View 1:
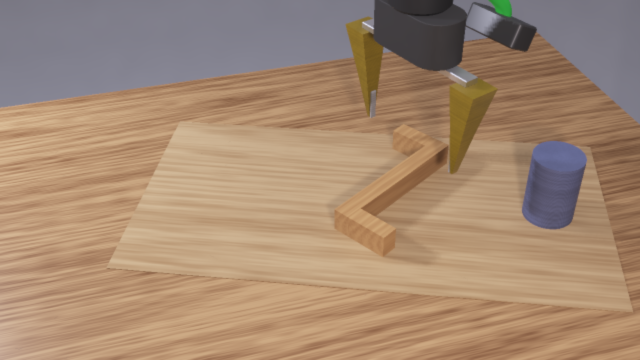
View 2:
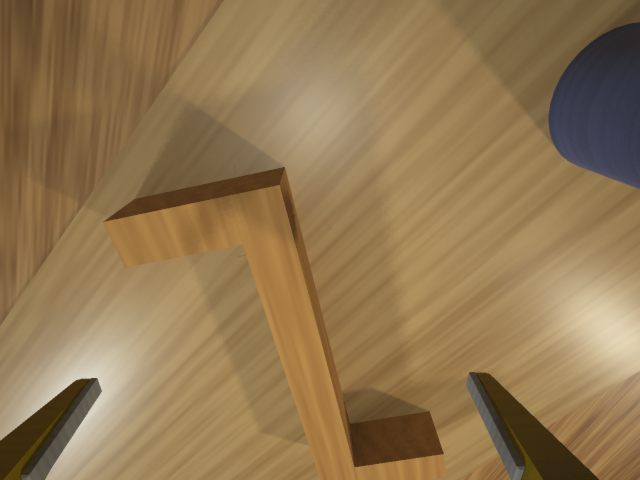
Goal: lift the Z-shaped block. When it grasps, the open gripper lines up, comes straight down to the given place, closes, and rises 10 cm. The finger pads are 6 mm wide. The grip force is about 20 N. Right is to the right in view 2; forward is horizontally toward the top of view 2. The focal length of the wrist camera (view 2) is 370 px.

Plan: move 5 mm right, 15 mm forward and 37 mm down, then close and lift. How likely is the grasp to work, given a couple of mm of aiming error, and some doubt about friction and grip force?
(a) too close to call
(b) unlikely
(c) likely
c
